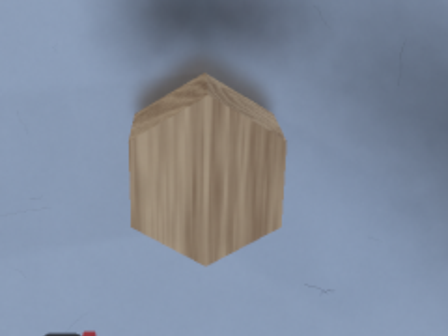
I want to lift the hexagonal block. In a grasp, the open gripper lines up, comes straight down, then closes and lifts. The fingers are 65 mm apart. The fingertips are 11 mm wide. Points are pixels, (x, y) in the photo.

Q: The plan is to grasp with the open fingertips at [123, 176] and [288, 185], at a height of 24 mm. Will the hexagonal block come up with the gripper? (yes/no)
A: yes
